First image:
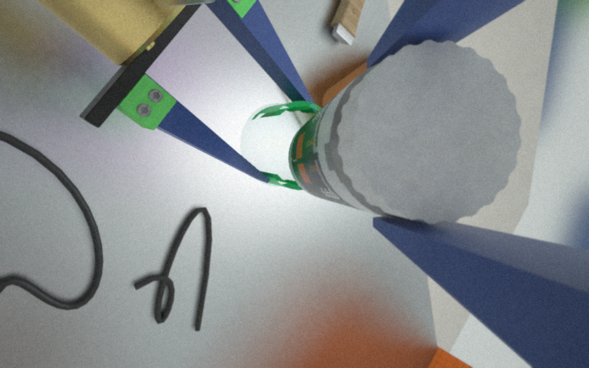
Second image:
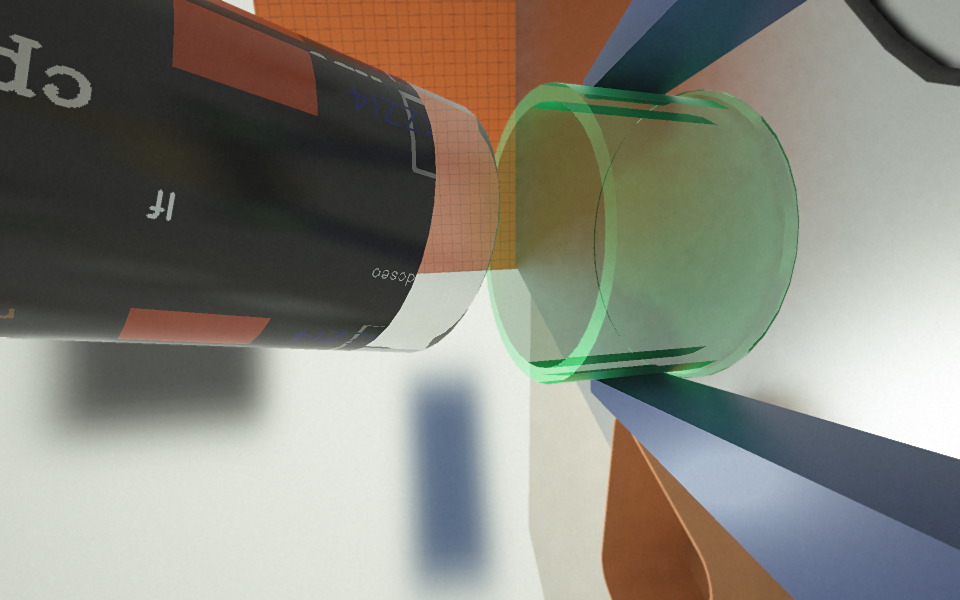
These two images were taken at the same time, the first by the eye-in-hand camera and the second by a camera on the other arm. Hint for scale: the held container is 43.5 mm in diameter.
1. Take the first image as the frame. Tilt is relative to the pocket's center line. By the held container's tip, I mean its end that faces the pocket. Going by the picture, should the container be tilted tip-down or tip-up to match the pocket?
tip-up
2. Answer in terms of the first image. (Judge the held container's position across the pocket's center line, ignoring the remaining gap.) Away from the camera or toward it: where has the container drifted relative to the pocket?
Away from it
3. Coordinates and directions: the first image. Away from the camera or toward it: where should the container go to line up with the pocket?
Toward it
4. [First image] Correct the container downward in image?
No
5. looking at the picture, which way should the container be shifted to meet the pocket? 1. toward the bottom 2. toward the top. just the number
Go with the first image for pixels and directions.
2
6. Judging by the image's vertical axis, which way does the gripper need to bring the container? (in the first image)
Up
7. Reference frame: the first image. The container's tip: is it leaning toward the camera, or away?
away
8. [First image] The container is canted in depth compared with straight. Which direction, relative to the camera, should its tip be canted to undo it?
Toward the camera
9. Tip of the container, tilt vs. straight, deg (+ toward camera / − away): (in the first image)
-22°
